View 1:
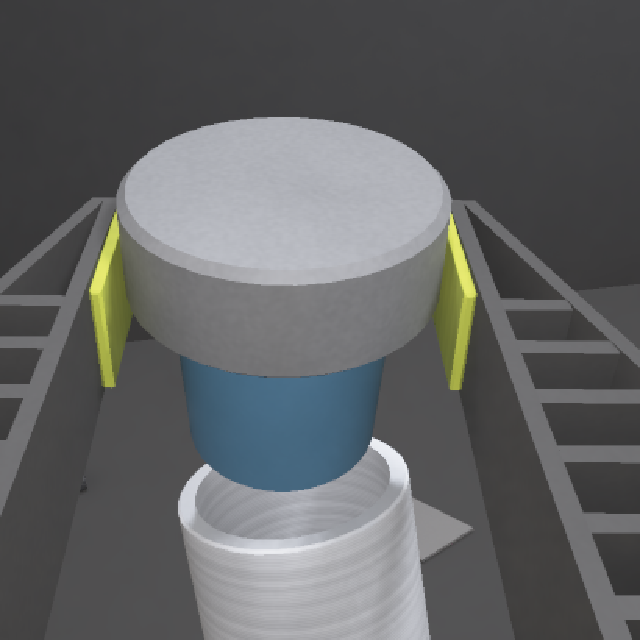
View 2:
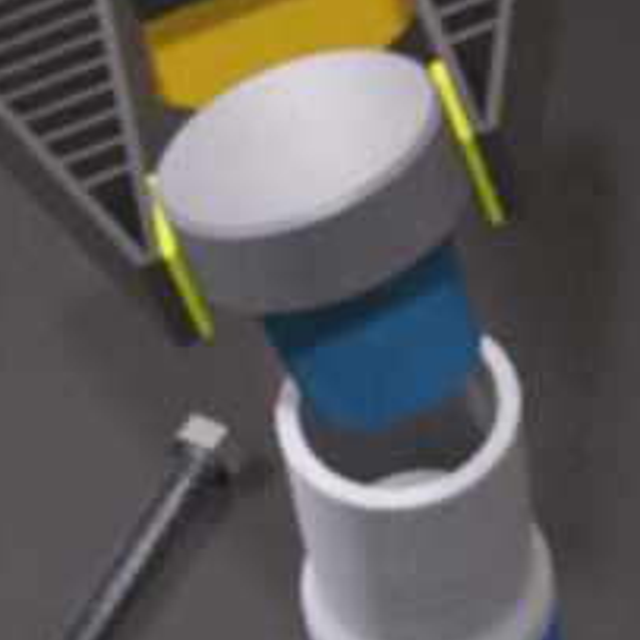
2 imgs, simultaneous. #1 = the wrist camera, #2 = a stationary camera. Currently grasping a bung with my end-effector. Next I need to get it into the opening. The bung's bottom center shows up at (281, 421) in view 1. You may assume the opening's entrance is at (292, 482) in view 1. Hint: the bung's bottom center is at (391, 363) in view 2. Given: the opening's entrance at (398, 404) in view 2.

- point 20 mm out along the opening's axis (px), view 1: (268, 343)
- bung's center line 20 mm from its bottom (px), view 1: (282, 297)
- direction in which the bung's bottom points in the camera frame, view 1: [-0.01, 0.83, 0.56]
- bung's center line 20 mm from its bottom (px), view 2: (338, 238)
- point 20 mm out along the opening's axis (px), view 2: (382, 309)
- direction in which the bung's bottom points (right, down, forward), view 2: [0.31, 0.74, 0.59]
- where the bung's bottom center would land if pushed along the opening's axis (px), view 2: (398, 405)
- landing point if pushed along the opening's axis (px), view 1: (292, 481)
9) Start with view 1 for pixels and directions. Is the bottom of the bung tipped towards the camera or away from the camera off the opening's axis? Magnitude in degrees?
19° away
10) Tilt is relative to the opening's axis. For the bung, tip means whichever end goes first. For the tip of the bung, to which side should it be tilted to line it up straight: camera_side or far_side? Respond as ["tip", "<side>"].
["tip", "camera_side"]
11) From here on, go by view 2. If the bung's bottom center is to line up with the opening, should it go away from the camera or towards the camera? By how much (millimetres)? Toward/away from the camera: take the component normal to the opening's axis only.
0.1 mm away
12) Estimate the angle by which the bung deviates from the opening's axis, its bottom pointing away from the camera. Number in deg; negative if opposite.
-17
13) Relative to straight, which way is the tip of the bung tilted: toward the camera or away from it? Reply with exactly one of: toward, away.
toward
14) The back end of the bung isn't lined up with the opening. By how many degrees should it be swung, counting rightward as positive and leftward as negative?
+11°
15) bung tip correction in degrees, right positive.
-11
